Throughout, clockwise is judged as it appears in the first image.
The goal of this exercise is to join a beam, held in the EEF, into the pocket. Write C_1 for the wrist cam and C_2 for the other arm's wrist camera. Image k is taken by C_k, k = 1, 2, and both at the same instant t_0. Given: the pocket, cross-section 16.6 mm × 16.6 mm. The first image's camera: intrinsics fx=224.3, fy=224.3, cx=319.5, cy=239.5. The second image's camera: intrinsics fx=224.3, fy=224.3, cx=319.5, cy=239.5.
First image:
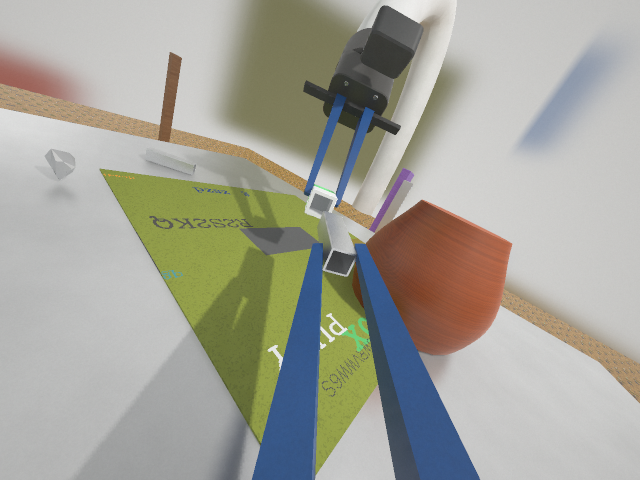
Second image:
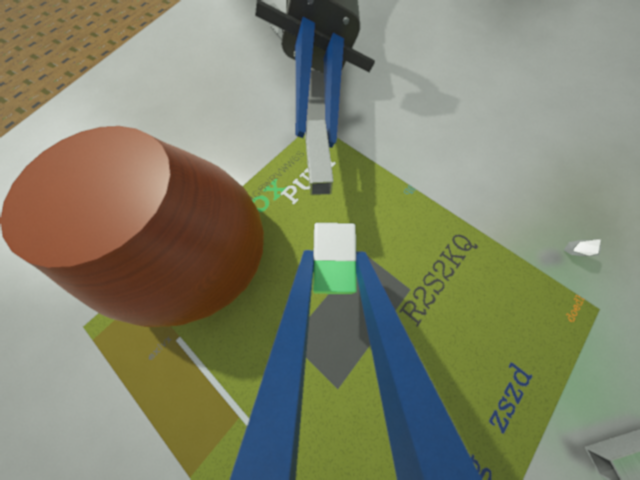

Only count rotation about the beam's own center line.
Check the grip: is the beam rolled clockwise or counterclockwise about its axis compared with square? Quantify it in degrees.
Clockwise, 21 degrees
